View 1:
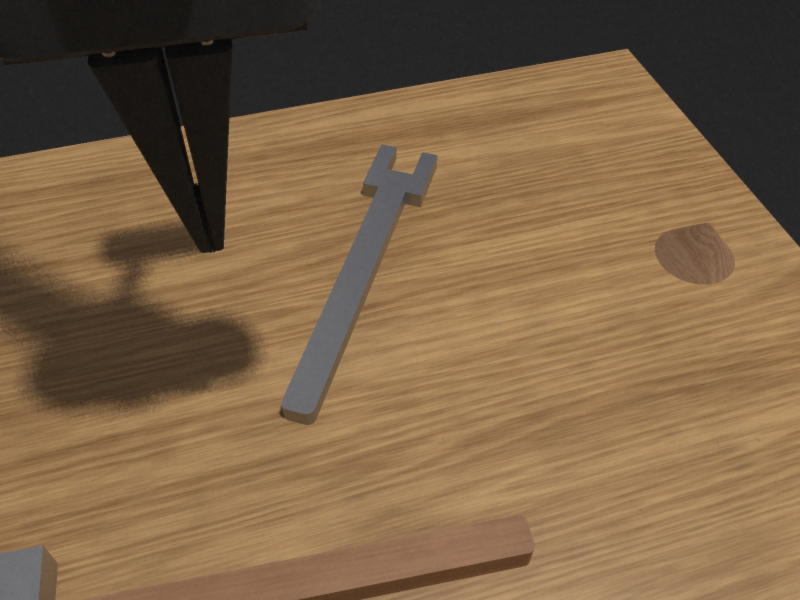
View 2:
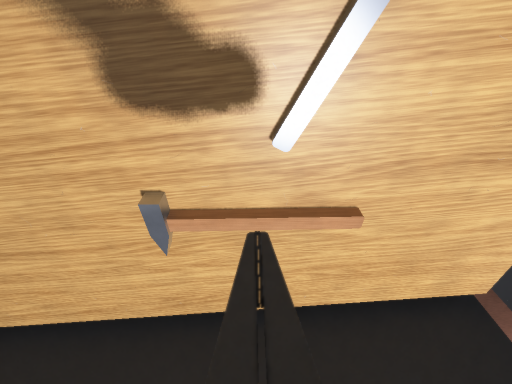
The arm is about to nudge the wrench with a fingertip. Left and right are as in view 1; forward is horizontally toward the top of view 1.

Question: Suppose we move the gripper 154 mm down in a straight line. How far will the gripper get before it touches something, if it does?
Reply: About 148 mm
